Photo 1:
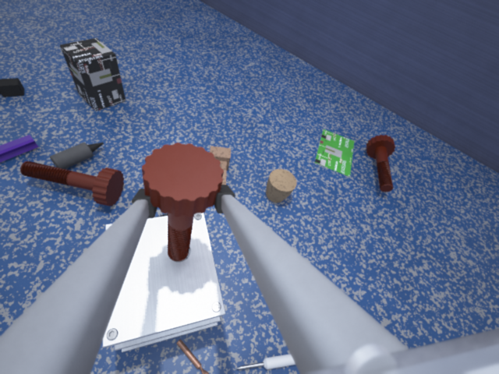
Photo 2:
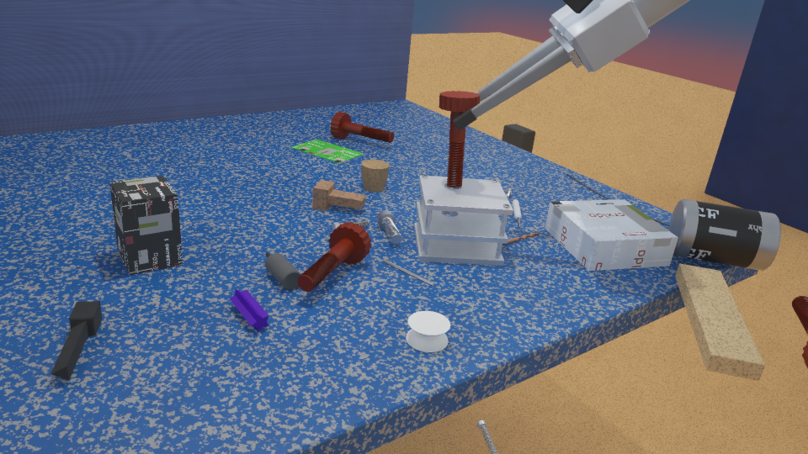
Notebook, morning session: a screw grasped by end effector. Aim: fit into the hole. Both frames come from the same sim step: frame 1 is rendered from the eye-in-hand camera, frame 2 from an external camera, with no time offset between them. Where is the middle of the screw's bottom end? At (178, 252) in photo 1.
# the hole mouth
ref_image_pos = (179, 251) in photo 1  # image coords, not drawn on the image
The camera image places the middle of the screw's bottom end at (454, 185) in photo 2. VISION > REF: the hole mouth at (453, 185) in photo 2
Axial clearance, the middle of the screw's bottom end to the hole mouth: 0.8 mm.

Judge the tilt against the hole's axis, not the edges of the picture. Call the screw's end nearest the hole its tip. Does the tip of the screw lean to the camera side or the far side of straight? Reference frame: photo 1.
It leans to the camera side, by 4°.

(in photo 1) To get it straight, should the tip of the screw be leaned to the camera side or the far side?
Lean it 4° to the far side.

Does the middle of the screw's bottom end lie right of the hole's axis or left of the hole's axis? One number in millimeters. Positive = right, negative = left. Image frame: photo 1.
-1
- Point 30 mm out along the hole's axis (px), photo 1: (178, 234)
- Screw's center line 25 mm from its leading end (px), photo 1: (179, 235)
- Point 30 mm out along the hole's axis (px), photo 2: (456, 157)
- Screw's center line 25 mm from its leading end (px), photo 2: (455, 161)
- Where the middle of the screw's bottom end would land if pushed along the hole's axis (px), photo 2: (454, 186)
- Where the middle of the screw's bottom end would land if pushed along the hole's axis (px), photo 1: (178, 252)
